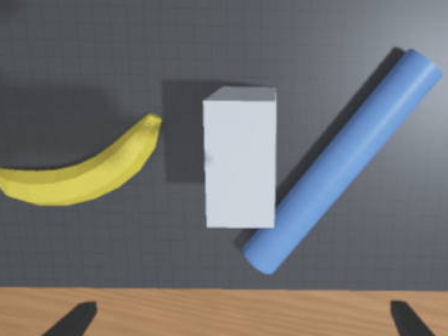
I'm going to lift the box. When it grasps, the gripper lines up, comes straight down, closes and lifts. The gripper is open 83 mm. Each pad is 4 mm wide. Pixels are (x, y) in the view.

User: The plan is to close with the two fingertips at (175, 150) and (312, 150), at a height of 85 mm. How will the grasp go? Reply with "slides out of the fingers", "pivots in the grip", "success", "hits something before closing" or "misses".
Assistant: success
